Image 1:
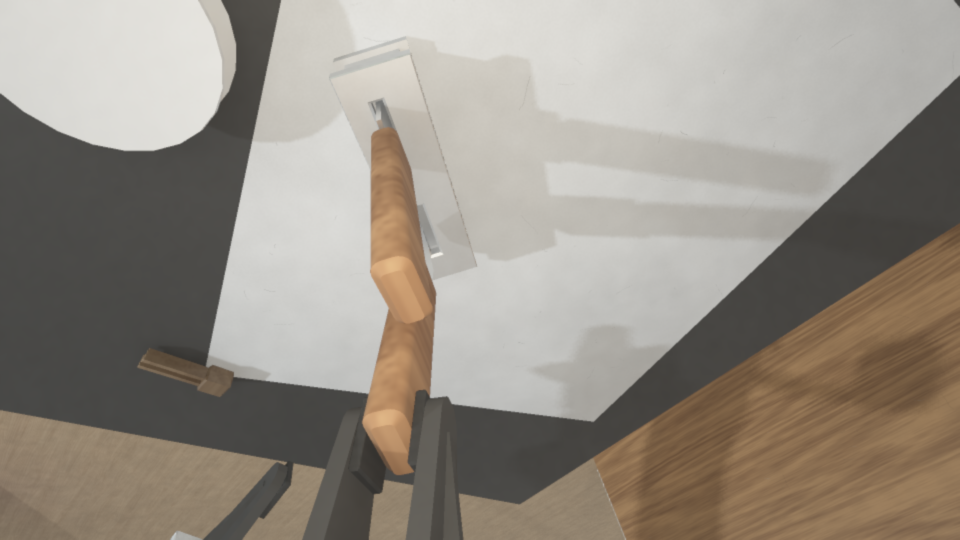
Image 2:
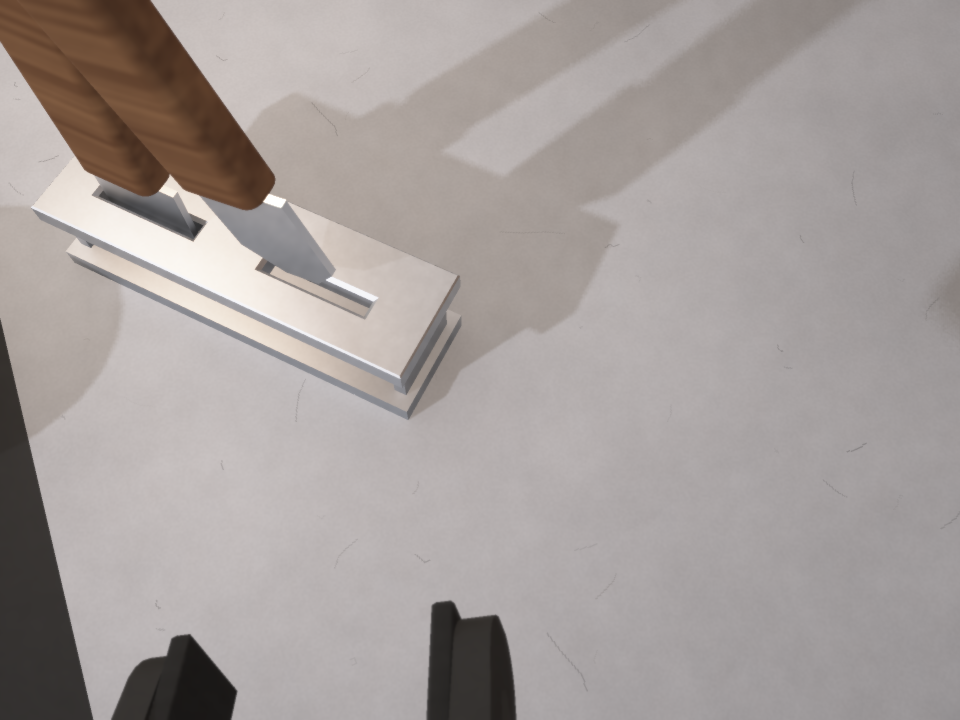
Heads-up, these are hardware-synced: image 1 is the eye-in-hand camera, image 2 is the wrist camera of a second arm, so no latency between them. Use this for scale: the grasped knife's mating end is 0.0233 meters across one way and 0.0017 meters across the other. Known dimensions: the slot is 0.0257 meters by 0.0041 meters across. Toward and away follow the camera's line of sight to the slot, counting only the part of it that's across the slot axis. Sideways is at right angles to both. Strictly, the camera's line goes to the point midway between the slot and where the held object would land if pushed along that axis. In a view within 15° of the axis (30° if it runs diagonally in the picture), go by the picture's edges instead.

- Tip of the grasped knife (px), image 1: (423, 237)
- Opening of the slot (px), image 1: (427, 232)
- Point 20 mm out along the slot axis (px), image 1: (432, 261)
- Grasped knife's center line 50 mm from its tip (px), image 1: (414, 305)
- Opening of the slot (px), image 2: (316, 283)
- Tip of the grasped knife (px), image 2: (303, 276)
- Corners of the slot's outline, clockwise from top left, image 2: (270, 253), (372, 299), (363, 314), (260, 267)
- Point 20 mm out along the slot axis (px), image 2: (299, 233)
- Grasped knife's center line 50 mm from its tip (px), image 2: (180, 121)
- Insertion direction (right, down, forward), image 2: [-0.01, 0.42, 0.91]
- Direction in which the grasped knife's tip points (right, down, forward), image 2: [0.22, 0.42, 0.88]
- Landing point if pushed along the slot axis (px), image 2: (306, 286)
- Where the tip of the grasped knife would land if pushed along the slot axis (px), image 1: (422, 230)
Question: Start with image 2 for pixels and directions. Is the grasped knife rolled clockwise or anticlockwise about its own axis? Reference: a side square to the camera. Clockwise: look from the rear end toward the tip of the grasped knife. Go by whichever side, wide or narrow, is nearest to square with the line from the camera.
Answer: Anticlockwise
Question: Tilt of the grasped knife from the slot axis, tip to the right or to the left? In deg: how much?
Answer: Right, 12 degrees
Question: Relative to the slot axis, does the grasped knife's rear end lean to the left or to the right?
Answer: Left
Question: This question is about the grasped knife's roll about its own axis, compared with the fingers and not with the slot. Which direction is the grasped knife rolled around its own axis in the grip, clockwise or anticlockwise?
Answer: Anticlockwise
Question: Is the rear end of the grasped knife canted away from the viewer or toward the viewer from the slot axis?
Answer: Away
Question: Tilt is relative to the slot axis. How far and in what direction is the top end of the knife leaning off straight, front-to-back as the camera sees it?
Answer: 6° away from the camera
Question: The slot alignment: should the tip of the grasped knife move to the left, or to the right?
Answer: Right
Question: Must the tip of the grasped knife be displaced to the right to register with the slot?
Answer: Yes
